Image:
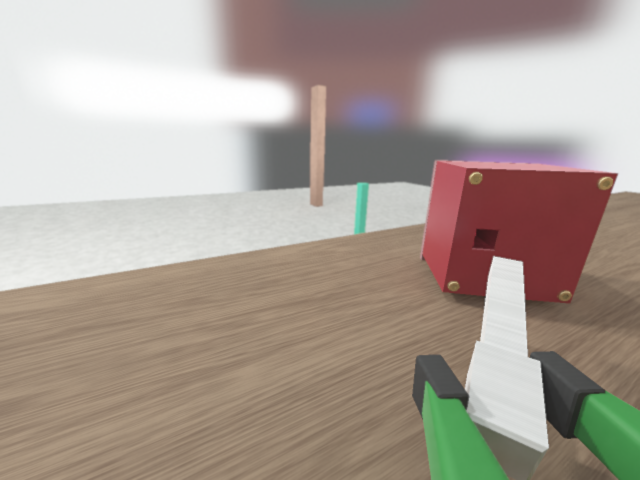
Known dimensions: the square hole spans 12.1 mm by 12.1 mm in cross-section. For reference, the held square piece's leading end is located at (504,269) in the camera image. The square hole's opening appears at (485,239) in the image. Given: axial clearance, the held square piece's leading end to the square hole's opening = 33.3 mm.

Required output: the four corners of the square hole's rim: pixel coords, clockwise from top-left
(477,229), (499,230), (494,249), (473,248)

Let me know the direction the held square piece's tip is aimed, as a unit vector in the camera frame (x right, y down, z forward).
[0.52, -0.42, 0.75]

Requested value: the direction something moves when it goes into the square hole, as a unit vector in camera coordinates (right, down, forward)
[0.15, -0.32, 0.93]

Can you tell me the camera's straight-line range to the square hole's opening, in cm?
19.3 cm

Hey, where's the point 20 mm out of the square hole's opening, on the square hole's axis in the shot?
(501,251)

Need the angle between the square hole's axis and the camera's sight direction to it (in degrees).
29°

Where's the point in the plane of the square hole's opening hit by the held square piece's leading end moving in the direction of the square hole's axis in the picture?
(478,246)

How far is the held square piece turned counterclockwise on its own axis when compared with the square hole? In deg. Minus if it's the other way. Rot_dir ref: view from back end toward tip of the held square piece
+2

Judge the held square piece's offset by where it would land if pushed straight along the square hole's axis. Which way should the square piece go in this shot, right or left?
It should go right.

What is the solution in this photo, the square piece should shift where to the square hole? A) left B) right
B

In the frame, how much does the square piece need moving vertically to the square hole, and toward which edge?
4.2 mm, toward the top edge

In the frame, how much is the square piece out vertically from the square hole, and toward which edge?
4.2 mm, toward the bottom edge

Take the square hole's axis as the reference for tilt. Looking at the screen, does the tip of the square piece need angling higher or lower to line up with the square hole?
Lower
